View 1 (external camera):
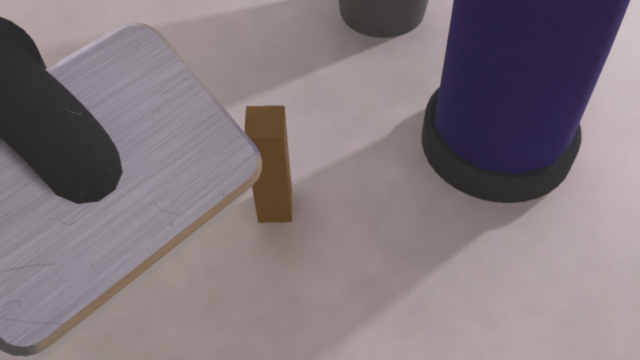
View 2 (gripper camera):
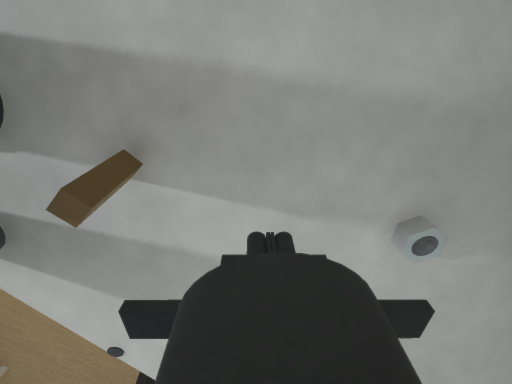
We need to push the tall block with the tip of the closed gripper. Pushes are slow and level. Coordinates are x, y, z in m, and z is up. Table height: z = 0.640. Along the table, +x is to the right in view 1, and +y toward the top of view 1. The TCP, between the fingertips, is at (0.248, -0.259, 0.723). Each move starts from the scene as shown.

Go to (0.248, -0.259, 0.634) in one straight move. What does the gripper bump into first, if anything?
The table

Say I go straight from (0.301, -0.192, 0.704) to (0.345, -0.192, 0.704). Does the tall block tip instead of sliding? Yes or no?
Yes
